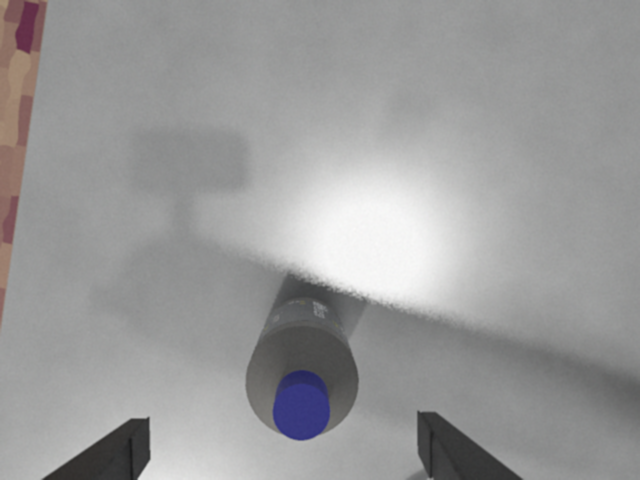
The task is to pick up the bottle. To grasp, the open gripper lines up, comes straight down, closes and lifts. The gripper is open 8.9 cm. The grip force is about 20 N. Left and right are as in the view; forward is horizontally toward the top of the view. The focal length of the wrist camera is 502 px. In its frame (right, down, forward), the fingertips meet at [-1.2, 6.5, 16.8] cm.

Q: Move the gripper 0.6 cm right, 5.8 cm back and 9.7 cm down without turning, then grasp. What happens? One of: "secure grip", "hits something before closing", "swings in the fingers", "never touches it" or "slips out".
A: never touches it

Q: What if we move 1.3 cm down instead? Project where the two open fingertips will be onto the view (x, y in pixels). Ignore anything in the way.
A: [161, 422] and [409, 417]

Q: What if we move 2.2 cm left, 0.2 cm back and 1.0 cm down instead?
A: [96, 431] and [349, 425]
